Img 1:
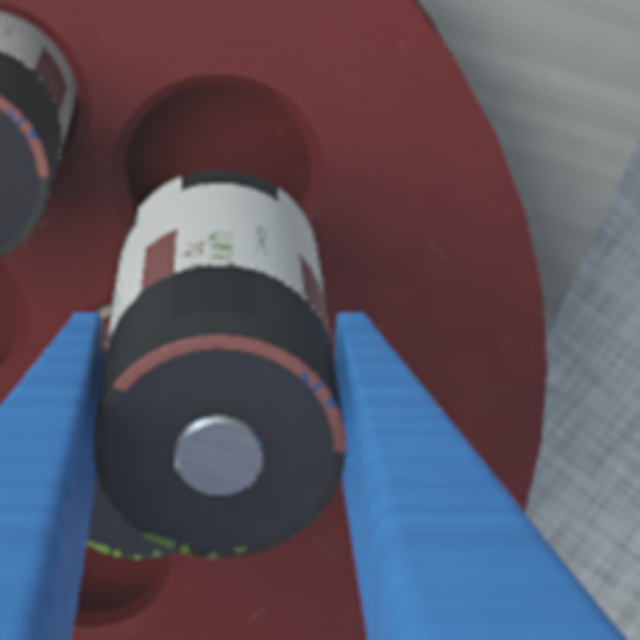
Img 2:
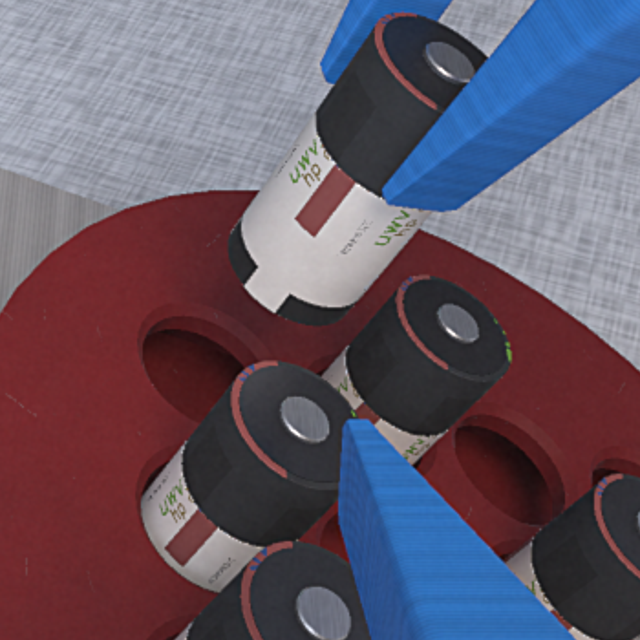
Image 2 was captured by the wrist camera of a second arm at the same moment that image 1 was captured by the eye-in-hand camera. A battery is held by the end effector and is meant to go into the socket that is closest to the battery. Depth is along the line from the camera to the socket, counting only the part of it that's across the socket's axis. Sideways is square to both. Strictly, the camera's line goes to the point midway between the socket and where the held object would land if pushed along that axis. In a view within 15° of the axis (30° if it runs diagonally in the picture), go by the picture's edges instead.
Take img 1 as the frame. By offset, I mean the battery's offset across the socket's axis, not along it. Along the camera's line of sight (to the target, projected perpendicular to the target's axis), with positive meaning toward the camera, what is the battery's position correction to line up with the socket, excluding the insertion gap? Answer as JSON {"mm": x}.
{"mm": 1}
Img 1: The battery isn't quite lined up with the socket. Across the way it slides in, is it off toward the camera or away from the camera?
away
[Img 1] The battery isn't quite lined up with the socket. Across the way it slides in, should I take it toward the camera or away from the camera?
toward
